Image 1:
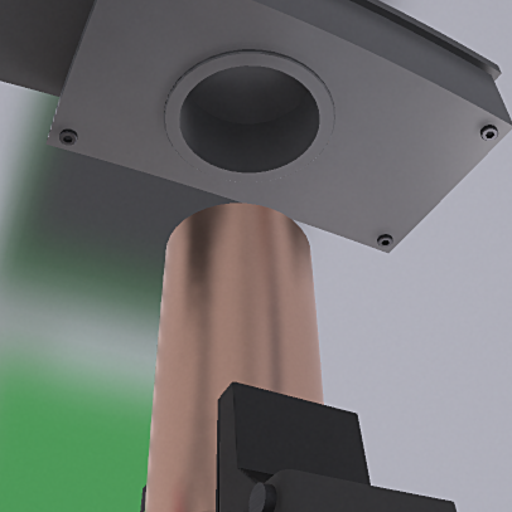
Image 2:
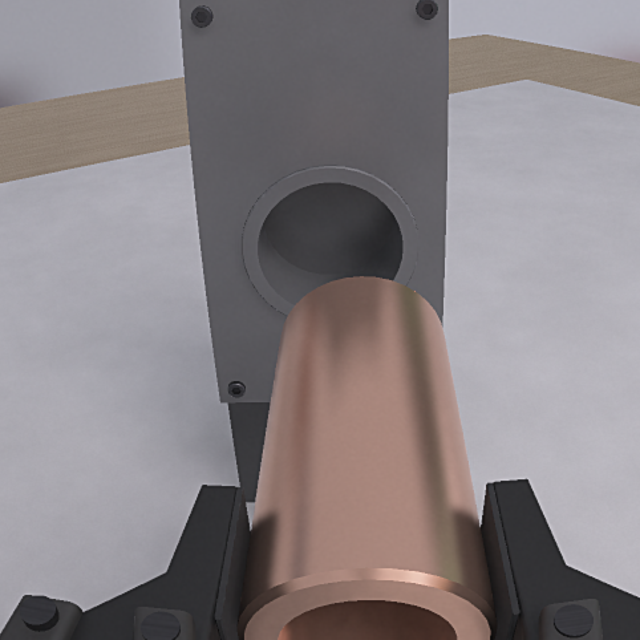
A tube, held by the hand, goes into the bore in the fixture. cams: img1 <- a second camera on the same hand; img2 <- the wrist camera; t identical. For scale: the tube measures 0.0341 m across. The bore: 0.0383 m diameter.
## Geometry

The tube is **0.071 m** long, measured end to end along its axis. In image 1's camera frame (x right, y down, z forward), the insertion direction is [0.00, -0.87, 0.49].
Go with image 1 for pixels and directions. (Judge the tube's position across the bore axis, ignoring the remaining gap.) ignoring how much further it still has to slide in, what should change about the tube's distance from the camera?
make it closer
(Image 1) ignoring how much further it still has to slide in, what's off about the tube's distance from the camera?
it's too far
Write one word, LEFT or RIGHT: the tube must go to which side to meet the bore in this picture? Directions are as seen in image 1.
RIGHT
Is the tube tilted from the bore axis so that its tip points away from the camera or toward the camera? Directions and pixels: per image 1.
Away
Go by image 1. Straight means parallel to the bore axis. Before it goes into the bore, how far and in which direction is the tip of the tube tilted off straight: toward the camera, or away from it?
3.7° away from the camera
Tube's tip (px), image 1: (238, 257)
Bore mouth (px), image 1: (249, 122)
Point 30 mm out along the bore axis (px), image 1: (251, 198)
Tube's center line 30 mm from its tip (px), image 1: (238, 361)
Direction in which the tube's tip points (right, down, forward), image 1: [0.00, -0.84, 0.55]
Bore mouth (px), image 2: (330, 250)
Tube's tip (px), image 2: (362, 347)
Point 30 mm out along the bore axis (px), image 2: (334, 308)
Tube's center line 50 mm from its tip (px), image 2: (365, 531)
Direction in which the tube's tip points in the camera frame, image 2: [0.00, -0.32, 0.95]
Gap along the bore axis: 45.1 mm
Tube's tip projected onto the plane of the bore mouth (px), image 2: (351, 253)
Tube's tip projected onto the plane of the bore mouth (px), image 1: (237, 134)
